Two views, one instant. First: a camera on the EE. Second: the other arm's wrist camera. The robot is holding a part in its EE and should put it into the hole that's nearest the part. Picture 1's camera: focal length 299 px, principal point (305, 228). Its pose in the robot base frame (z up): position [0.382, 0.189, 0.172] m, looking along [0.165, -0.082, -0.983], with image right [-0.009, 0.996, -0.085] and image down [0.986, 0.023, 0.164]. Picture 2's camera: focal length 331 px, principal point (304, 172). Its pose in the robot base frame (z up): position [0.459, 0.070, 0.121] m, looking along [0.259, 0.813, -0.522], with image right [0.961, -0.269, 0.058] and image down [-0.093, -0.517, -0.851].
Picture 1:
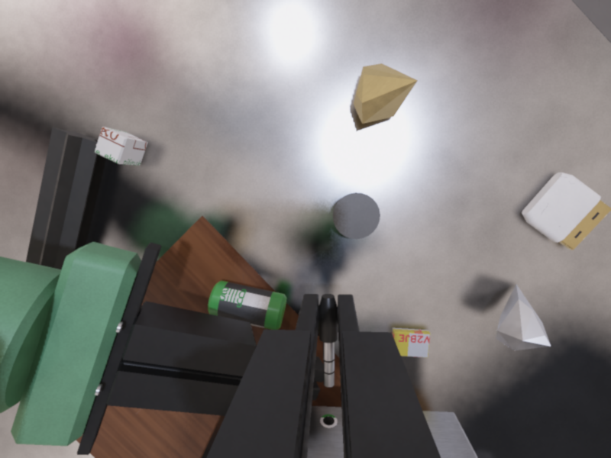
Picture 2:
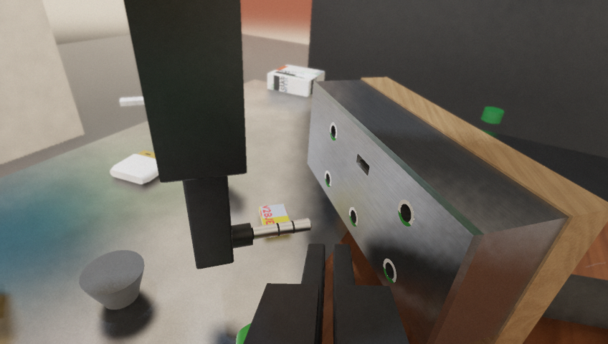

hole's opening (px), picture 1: (328, 420)
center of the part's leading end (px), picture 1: (328, 384)
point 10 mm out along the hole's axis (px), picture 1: (328, 406)
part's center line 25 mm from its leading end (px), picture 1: (328, 346)
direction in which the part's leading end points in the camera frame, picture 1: [0.02, 0.99, 0.16]
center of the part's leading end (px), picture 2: (310, 224)
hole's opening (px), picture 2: (353, 216)
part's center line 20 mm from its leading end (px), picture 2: (271, 230)
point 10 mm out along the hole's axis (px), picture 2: (335, 219)
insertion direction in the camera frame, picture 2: [0.95, -0.11, 0.28]
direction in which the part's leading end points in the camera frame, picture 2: [0.95, -0.11, 0.28]
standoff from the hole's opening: 23.6 mm
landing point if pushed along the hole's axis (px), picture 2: (353, 217)
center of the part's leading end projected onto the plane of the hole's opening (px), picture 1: (329, 420)

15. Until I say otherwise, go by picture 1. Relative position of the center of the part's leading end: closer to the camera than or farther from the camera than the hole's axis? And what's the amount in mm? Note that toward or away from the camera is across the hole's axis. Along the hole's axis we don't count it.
0.6 mm farther

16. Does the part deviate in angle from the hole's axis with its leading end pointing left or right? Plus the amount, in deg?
0°
